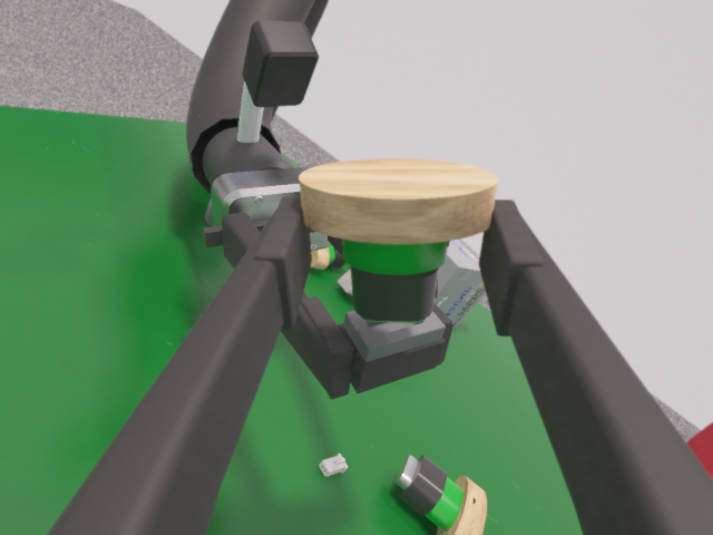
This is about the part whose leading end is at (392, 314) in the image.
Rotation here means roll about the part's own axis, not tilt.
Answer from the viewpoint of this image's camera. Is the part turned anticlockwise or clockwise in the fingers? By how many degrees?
0 deg
